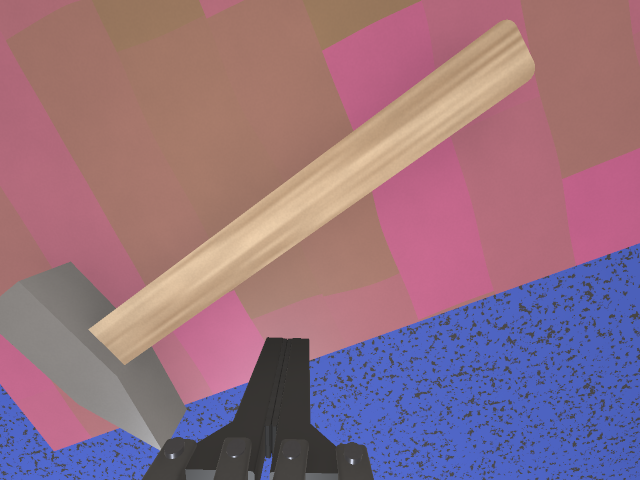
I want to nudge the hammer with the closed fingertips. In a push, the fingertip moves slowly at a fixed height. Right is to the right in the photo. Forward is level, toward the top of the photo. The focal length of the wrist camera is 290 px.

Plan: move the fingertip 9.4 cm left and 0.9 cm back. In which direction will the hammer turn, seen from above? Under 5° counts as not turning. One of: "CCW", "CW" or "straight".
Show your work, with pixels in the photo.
The push goes from [287, 350] to [72, 367].
In the photo, it goes mostly left.
The center of mass is at [114, 332].
The push's line passes below the center of mass.
Pushing left, below the center of mass, turns it clockwise.
Answer: CW

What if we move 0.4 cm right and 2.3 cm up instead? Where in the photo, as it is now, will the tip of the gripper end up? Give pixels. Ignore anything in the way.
[292, 390]
